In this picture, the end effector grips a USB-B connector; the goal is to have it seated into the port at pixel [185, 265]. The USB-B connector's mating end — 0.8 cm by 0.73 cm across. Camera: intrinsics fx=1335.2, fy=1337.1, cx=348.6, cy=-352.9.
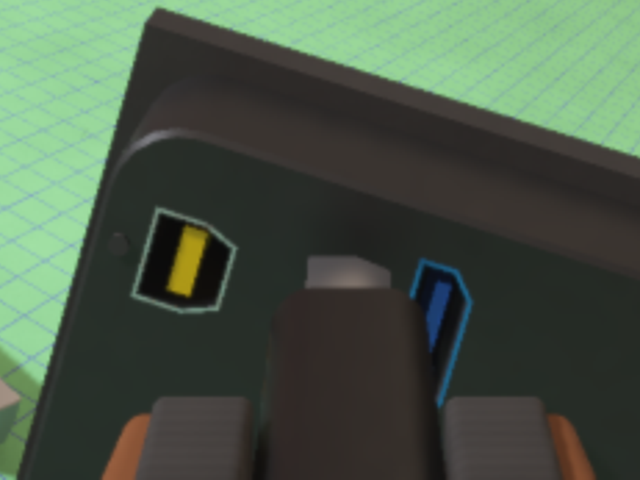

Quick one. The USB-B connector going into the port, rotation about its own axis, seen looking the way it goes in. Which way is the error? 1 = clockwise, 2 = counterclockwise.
2
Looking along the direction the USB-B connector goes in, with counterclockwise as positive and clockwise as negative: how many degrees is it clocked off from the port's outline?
16°
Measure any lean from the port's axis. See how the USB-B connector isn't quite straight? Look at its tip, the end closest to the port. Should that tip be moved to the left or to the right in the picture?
Right
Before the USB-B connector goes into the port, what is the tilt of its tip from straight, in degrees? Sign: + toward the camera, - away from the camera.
-3°
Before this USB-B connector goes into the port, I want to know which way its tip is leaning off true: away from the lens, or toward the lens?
Away from the lens
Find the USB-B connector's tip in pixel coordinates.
[349, 300]
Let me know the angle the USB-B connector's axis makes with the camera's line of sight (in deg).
26
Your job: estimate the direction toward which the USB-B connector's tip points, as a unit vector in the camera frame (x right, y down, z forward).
[0.00, 0.00, 1.00]
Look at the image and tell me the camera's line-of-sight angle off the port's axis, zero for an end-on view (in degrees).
29
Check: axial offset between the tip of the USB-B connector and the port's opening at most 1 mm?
No
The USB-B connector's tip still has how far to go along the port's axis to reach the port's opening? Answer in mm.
5.0 mm
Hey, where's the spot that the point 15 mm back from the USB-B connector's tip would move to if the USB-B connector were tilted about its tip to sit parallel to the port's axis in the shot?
[334, 399]
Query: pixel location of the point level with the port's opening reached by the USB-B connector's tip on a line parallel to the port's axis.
[353, 272]
